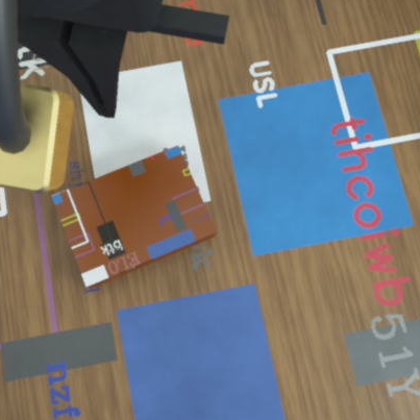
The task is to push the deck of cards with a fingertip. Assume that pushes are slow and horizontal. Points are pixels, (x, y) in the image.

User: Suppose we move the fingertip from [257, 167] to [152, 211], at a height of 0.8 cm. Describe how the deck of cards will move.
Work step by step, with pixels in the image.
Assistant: In the image, it goes mostly left.
The center of mass is at [134, 216].
The push's line passes through the center of mass.
Pushing left, through the center of mass, slides it with almost no turn.
Answer: It slides along with almost no turn.
